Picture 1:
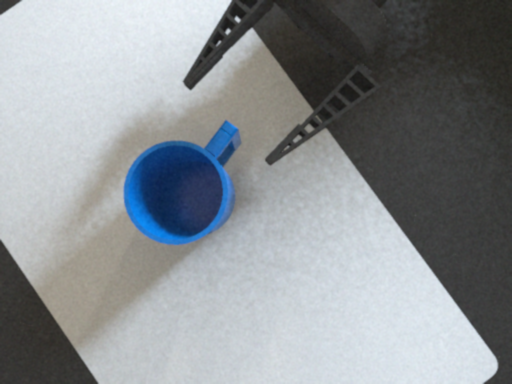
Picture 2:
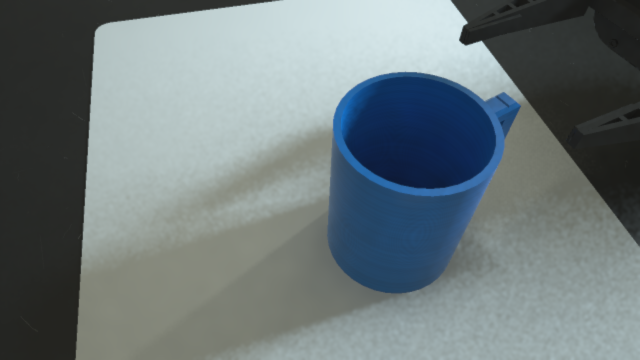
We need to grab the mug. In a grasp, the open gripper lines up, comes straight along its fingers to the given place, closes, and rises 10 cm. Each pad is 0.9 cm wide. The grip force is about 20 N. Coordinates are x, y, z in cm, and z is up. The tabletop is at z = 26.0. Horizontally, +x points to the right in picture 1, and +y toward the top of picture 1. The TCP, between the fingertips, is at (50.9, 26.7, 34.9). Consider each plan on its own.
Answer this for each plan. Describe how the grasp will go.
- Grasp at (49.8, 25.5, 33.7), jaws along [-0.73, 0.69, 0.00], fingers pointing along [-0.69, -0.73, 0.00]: It's held firmly, and lifts cleanly.
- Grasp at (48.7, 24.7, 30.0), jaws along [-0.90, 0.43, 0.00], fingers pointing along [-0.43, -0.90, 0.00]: It's held firmly, and lifts cleanly.
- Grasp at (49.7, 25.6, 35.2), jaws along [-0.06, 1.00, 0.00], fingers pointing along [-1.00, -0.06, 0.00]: A finger hits the mug on the way in.
